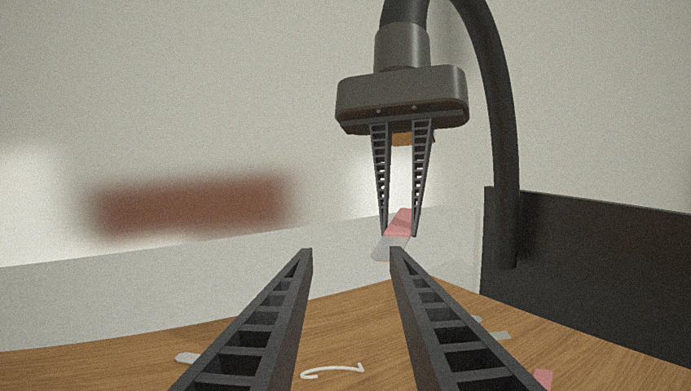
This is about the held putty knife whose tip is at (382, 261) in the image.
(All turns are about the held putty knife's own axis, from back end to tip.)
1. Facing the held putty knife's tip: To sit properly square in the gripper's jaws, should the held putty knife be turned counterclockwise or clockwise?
Counterclockwise

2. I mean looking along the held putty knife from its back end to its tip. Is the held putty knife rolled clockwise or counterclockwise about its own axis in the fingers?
Counterclockwise
